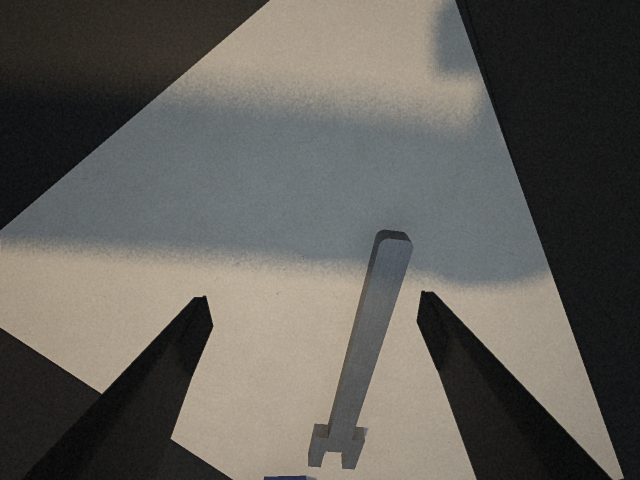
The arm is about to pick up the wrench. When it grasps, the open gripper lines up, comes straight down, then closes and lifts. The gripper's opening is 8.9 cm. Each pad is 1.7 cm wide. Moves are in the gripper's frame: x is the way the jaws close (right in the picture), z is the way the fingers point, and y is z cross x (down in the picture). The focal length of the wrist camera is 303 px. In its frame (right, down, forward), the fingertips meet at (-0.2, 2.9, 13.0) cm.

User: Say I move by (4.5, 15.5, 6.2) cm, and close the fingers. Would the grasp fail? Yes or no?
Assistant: No

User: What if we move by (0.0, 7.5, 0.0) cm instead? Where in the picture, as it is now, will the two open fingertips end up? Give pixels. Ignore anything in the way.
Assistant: (236, 418) and (400, 414)

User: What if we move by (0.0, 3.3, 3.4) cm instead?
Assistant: (239, 316) and (393, 312)

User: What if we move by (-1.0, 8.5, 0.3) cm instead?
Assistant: (221, 425) and (379, 421)

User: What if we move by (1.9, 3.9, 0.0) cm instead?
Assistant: (264, 372) and (447, 368)
